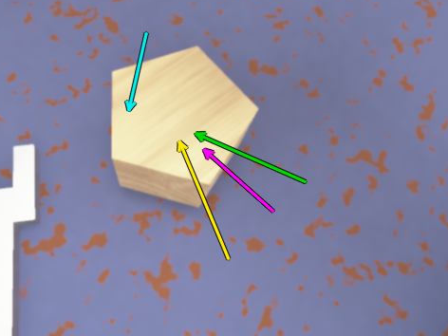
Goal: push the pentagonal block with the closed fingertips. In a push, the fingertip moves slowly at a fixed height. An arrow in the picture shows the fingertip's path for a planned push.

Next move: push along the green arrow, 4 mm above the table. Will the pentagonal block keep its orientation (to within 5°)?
No
